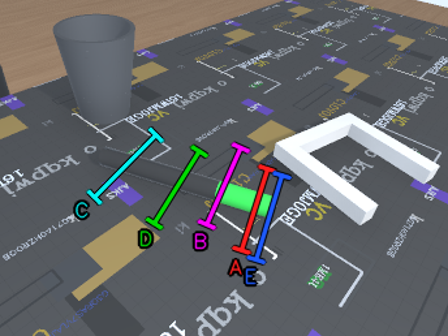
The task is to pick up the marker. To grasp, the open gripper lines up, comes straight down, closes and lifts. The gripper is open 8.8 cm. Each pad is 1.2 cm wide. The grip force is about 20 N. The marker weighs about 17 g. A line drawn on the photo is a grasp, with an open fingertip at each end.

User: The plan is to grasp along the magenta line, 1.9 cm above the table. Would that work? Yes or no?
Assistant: No
